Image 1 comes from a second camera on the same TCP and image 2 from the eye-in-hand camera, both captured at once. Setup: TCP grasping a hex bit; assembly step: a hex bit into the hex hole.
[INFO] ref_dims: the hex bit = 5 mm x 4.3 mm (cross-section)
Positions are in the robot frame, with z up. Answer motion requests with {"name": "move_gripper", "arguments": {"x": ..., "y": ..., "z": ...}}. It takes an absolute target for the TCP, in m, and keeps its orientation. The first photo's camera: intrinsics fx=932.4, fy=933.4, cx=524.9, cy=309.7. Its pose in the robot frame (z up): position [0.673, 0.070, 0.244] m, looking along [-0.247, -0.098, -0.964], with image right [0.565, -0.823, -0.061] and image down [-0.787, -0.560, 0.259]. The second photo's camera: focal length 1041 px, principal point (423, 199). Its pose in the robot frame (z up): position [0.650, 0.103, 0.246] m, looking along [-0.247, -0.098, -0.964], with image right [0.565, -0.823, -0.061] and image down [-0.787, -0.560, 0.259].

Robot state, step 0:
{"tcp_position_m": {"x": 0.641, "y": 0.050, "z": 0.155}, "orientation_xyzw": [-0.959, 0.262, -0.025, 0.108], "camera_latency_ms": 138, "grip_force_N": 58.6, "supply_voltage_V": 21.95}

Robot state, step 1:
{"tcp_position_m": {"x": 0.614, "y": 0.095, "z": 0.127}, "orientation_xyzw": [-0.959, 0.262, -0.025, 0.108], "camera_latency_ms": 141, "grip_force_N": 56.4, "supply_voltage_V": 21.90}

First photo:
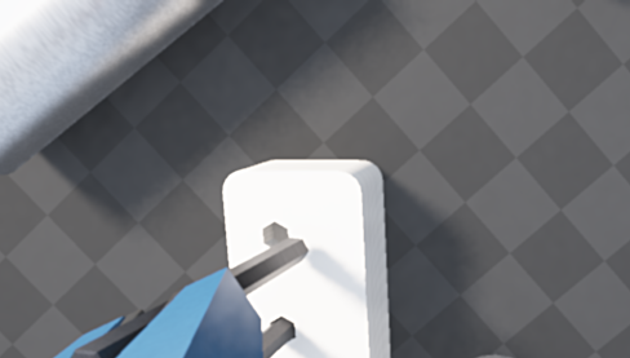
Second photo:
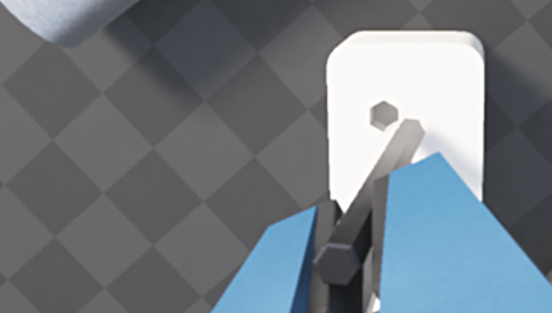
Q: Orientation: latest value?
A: [-0.959, 0.262, -0.025, 0.108]

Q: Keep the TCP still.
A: {"name": "move_gripper", "arguments": {"x": 0.614, "y": 0.095, "z": 0.127}}

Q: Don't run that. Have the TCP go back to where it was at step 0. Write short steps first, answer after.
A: Now at {"x": 0.614, "y": 0.095, "z": 0.127}
Move by {"x": 0.027, "y": -0.045, "z": 0.028}
x: 0.614 + 0.027 = 0.641
y: 0.095 - 0.045 = 0.050
z: 0.127 + 0.028 = 0.155
Answer: {"name": "move_gripper", "arguments": {"x": 0.641, "y": 0.050, "z": 0.155}}
